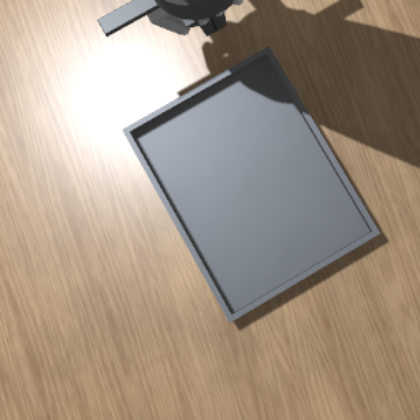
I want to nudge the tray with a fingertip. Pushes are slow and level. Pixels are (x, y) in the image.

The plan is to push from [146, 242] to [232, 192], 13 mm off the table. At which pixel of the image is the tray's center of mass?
[250, 182]

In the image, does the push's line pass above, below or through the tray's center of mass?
Through it

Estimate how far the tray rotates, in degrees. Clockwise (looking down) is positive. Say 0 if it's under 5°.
0
